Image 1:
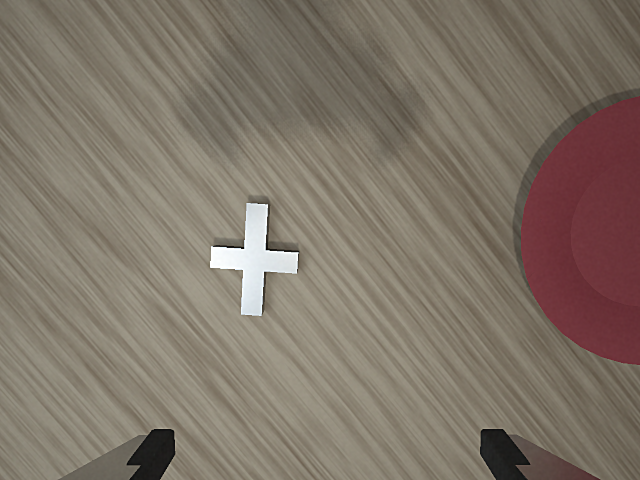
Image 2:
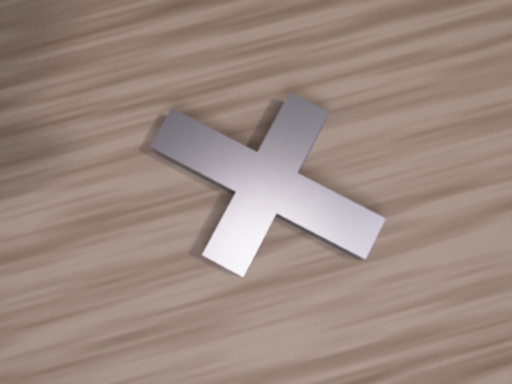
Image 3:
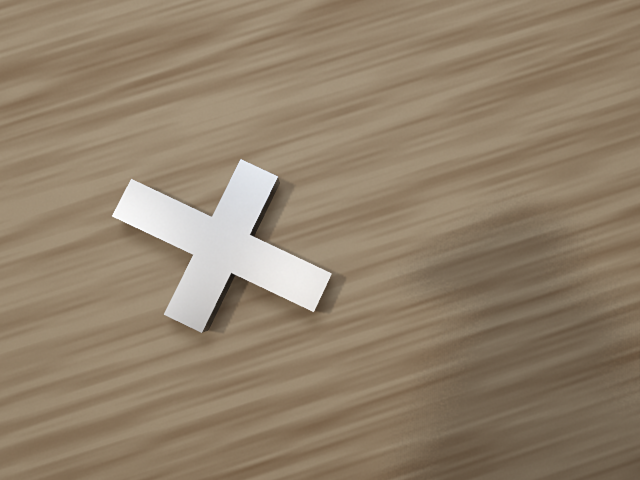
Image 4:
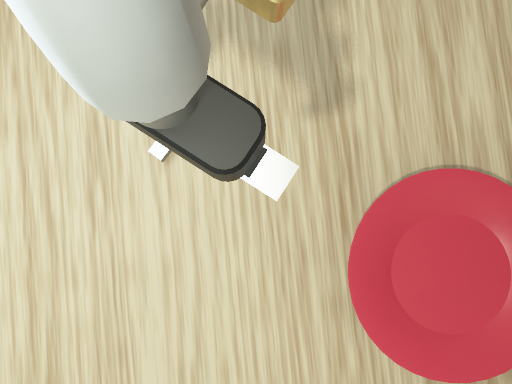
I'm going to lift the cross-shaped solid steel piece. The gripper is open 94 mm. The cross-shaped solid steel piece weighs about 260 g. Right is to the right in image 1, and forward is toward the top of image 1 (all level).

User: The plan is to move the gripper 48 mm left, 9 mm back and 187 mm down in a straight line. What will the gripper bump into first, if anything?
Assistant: Nothing
